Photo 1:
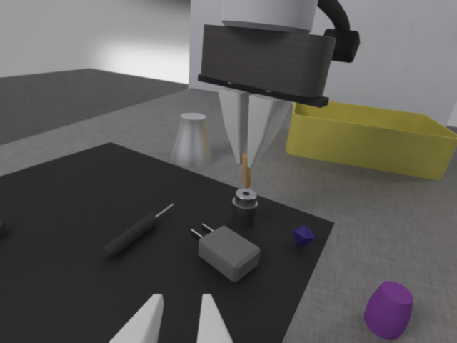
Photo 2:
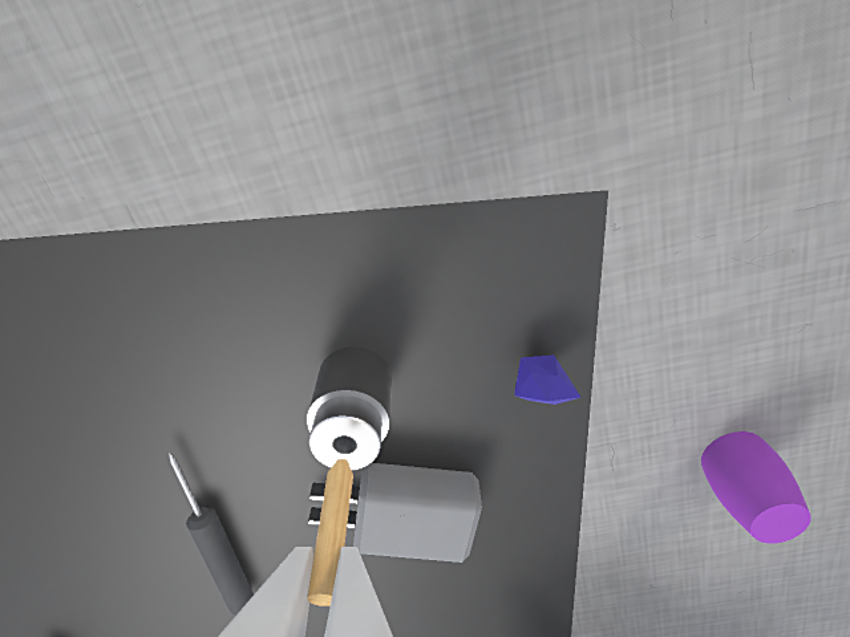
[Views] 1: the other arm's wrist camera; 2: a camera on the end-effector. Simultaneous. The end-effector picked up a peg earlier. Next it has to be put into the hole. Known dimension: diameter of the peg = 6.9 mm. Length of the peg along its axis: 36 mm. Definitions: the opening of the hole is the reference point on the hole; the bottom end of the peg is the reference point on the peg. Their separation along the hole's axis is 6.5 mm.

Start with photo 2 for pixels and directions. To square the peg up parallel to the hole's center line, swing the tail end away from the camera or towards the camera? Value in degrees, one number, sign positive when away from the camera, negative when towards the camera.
-13.3
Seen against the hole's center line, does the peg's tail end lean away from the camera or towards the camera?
Away
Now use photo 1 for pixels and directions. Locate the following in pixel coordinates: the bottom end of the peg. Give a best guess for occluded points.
[247, 187]
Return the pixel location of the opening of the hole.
[246, 193]
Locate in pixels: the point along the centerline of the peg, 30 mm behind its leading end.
[246, 160]
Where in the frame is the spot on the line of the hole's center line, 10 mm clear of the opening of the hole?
[247, 184]
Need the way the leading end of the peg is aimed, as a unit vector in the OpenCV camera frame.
[0.07, 0.81, 0.58]
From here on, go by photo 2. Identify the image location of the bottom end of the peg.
[342, 461]
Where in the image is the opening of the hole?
[344, 445]
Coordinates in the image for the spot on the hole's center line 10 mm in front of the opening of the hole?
[340, 471]
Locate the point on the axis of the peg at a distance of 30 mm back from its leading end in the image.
[326, 574]
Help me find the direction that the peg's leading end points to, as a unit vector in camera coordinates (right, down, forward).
[0.03, -0.68, 0.74]
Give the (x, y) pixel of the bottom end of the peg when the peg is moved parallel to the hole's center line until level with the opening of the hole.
[344, 445]
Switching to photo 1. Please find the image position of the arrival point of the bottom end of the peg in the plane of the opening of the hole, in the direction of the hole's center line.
[246, 193]
